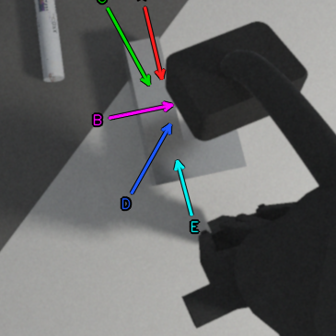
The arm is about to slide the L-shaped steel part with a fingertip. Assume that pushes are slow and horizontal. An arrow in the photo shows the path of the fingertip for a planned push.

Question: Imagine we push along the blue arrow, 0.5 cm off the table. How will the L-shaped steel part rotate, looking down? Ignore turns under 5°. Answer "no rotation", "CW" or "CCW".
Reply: CCW
